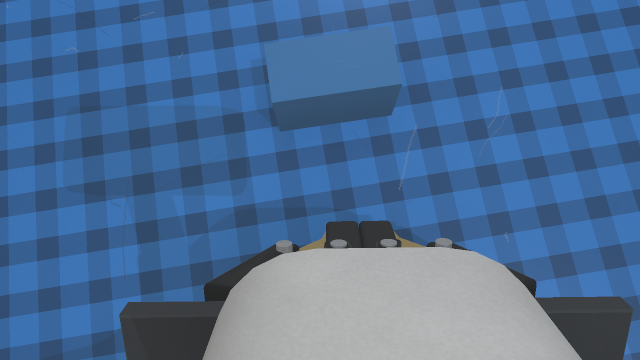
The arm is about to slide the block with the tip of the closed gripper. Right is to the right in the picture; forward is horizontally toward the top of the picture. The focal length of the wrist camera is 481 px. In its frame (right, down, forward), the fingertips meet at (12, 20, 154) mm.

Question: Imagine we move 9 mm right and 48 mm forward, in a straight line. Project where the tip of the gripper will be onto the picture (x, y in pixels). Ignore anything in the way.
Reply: (382, 101)

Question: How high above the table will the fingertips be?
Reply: 11 mm

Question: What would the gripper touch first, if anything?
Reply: The block
